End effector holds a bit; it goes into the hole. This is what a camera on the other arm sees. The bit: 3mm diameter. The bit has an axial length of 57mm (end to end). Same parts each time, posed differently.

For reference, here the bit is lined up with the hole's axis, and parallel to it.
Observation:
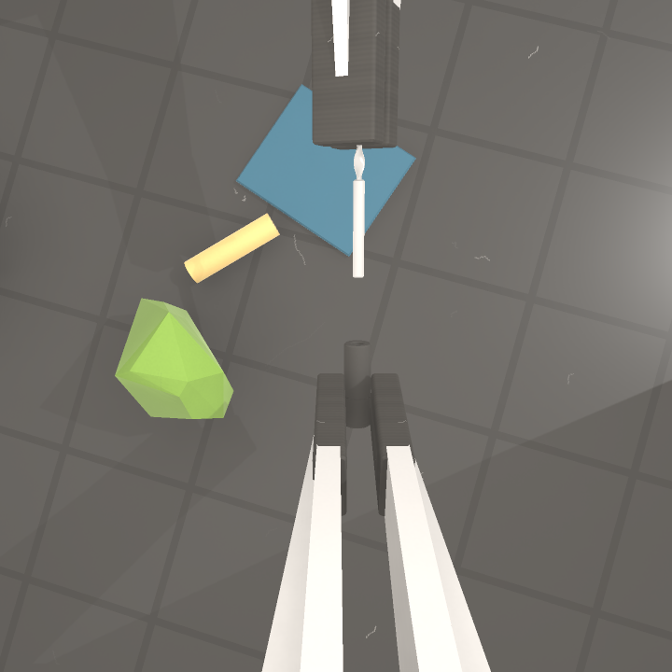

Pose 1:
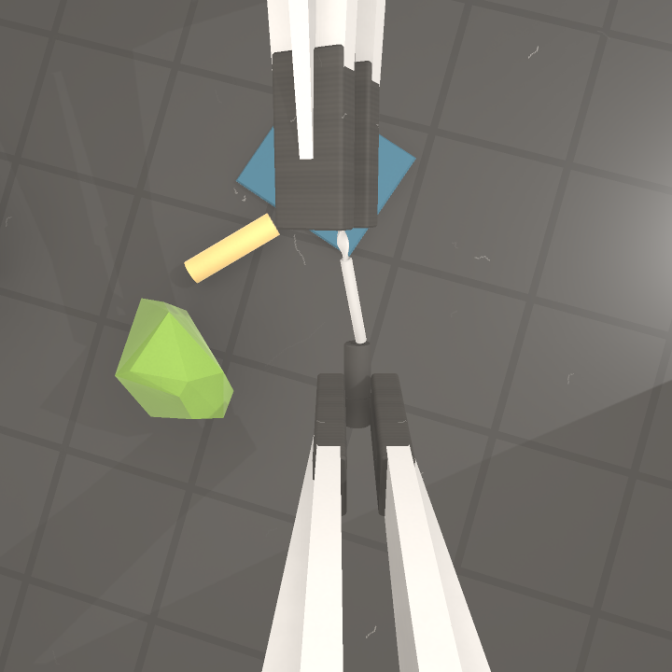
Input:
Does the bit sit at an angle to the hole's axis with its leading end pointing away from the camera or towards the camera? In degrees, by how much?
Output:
Away, 19.8°

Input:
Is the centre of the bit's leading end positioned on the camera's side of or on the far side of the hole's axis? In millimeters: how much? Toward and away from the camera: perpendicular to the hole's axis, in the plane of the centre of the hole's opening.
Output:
Camera's side, 0.4 mm

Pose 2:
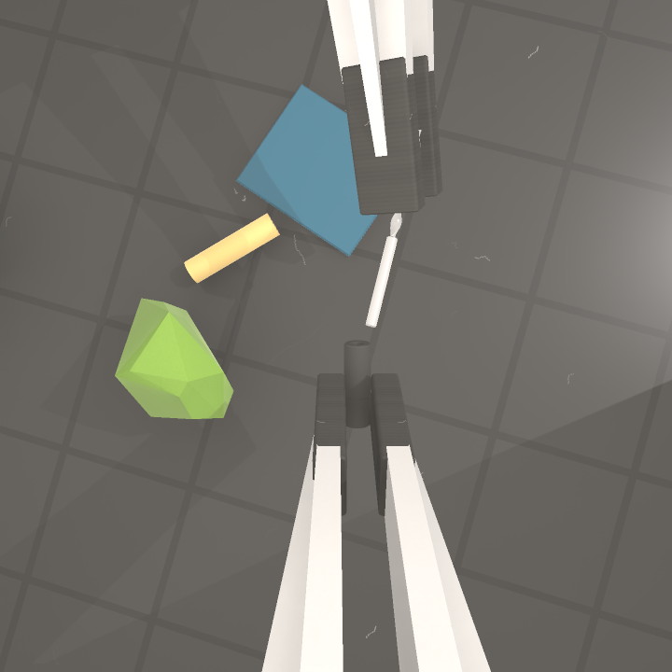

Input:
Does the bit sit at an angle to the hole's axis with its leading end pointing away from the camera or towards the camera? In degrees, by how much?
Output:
Towards, 18.2°

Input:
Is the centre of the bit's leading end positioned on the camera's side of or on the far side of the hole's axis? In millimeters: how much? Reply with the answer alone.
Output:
Camera's side, 1.5 mm

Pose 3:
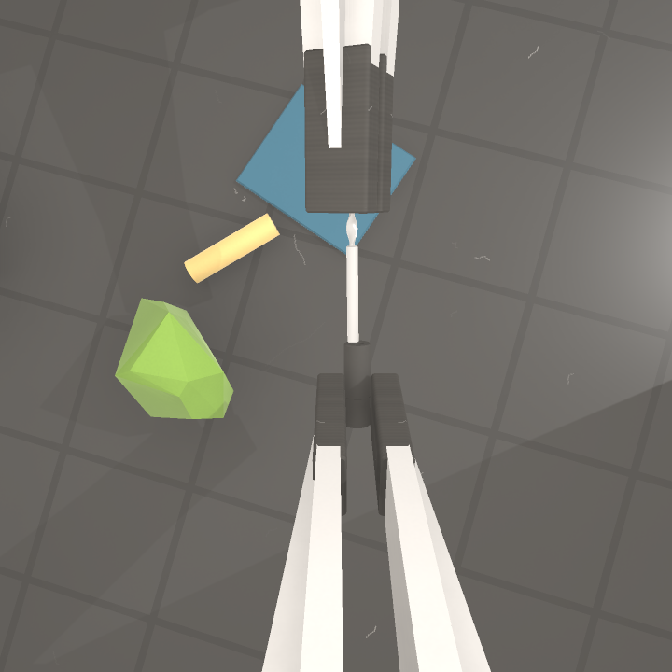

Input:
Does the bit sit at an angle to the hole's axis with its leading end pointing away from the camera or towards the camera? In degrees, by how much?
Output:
Towards, 2.3°

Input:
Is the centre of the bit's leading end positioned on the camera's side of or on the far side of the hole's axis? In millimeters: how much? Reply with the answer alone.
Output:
Camera's side, 6.1 mm

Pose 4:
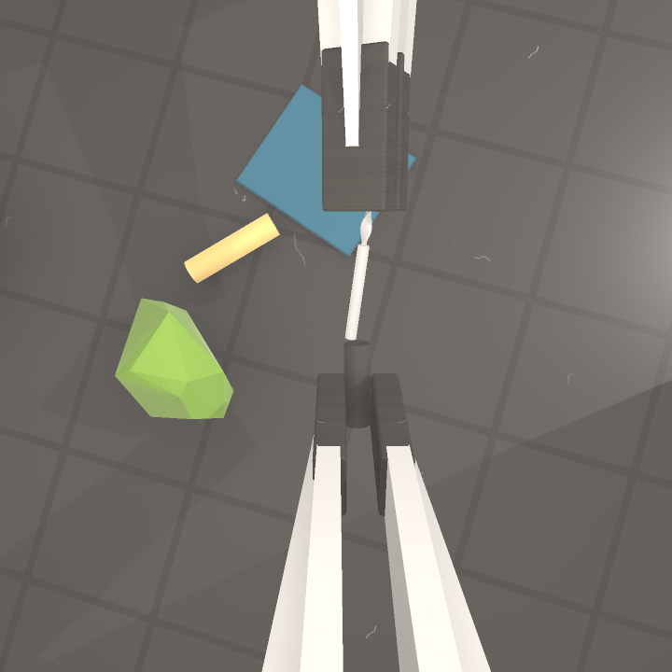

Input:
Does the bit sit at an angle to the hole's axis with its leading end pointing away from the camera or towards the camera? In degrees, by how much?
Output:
Away, 0.5°

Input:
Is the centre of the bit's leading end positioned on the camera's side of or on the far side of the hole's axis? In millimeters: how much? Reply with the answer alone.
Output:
Camera's side, 4.4 mm

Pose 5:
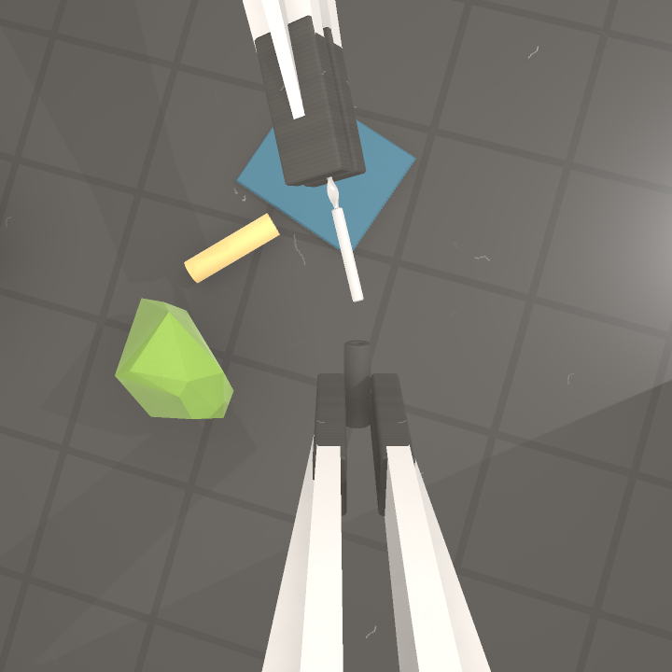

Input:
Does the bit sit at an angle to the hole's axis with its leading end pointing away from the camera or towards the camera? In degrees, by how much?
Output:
Towards, 9.5°

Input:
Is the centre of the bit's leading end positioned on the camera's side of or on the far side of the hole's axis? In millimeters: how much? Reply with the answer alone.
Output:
Camera's side, 1.3 mm

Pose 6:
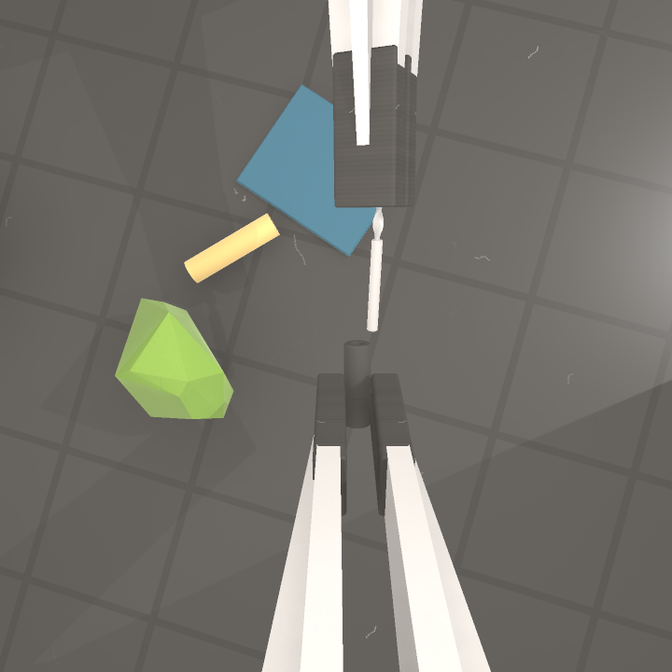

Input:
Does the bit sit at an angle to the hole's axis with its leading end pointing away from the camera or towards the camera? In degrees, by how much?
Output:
Away, 1.0°

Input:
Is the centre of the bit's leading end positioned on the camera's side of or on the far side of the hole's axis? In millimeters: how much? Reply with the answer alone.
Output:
Far side, 3.1 mm

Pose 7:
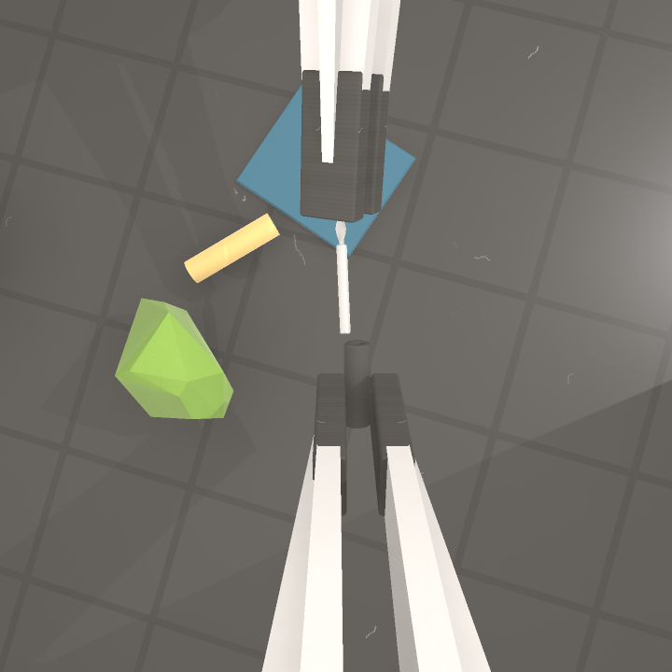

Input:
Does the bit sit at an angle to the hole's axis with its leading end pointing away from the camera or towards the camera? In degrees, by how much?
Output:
Towards, 11.0°

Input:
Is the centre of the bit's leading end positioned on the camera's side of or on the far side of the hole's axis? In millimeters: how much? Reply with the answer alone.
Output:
Far side, 5.6 mm
